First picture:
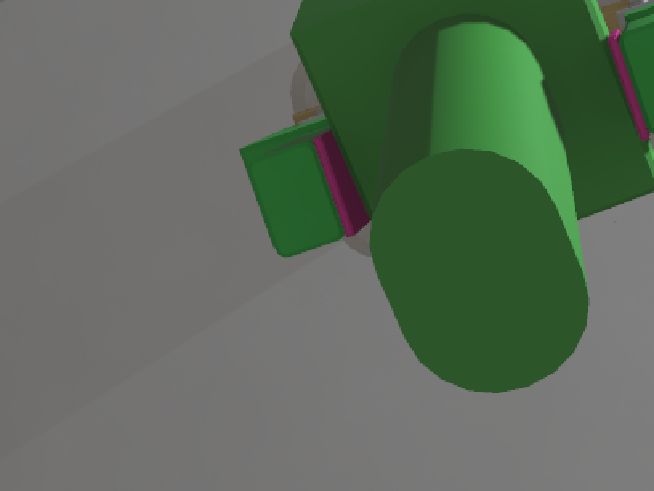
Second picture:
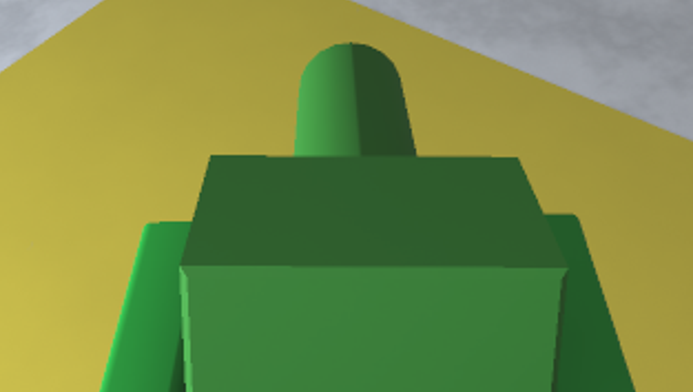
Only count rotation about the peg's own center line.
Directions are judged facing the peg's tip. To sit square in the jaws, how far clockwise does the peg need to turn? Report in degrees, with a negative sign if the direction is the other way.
2
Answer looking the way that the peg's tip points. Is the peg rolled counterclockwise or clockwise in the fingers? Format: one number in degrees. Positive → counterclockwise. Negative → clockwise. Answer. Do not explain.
-2
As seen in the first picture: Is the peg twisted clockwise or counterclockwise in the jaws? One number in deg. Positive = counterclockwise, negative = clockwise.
2
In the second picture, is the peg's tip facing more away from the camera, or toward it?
Away
